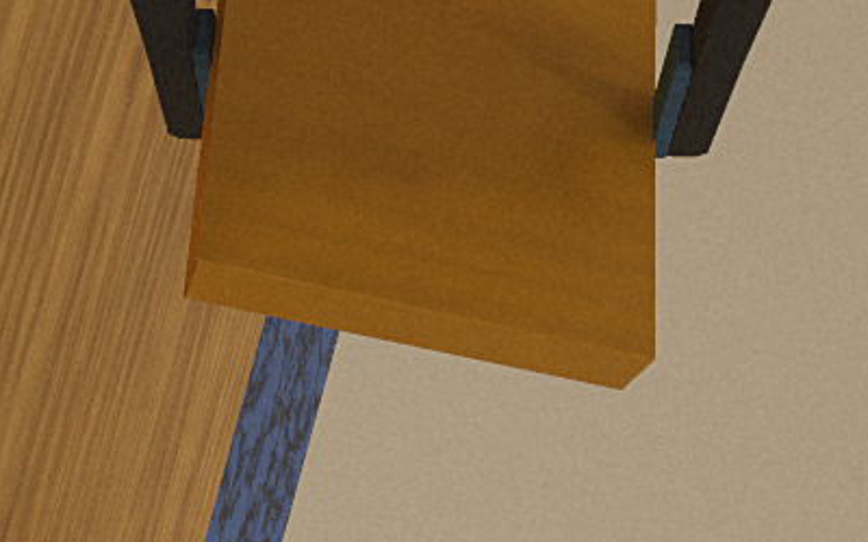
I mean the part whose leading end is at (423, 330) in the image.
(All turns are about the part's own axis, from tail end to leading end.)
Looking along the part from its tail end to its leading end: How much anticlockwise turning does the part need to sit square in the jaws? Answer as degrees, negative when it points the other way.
-18
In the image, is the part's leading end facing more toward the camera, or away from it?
toward
